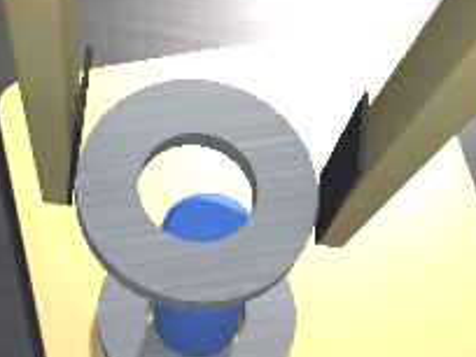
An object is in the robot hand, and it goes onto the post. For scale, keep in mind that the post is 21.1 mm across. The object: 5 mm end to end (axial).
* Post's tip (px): (210, 231)
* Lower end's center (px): (194, 198)
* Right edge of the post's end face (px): (250, 236)
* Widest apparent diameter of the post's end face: 81 px
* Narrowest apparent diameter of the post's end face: 71 px
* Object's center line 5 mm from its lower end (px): (198, 188)
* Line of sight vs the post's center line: 28°
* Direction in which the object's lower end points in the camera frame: [-0.09, 0.30, 0.95]
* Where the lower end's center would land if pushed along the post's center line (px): (190, 228)
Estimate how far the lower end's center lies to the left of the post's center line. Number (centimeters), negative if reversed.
0.4
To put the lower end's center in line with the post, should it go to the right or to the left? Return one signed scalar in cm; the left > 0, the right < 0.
-0.4
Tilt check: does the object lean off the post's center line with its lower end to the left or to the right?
Left
